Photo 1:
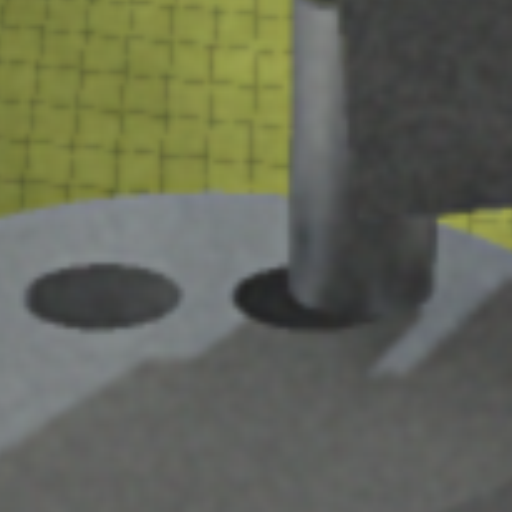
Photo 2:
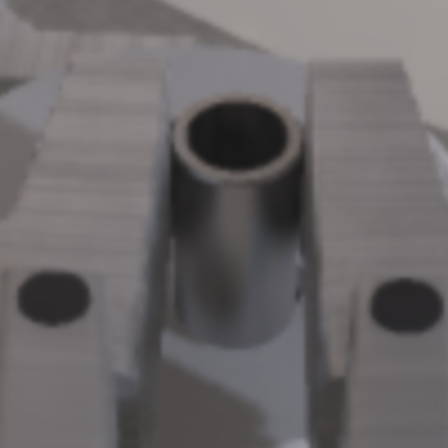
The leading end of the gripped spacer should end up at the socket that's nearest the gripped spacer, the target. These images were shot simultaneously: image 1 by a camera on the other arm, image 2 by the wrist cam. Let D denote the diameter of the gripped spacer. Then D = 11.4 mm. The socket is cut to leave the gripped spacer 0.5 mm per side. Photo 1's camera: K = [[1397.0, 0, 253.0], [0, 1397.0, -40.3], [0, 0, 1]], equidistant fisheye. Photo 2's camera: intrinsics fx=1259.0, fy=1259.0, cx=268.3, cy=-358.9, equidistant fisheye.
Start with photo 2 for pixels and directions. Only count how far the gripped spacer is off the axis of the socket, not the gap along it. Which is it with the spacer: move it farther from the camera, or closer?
Move it farther from the camera, 4 mm.

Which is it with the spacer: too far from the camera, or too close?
Too close to the camera, 4 mm.

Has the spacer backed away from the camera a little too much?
No
